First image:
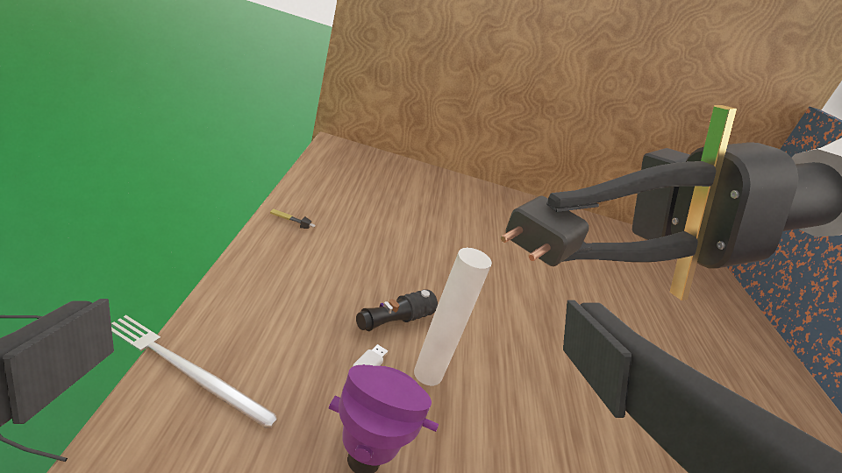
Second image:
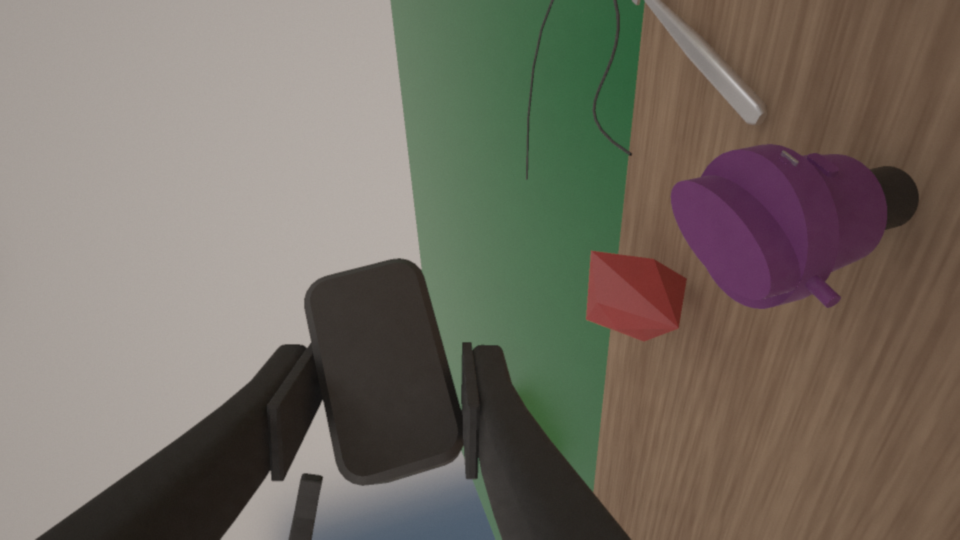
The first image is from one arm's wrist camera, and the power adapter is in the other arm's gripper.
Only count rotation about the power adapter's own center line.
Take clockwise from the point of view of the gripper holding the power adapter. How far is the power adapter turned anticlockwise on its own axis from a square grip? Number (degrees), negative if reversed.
+15.8
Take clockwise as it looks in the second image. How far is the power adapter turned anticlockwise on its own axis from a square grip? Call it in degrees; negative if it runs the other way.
+15.8
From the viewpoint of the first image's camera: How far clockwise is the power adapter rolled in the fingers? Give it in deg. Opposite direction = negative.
+15.8
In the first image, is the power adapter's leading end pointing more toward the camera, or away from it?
toward
